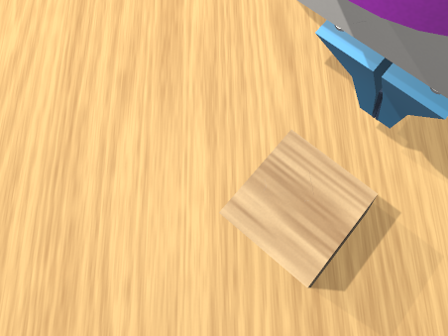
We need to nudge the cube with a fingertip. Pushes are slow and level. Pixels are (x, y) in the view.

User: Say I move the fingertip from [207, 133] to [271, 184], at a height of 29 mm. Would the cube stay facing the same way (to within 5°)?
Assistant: Yes.
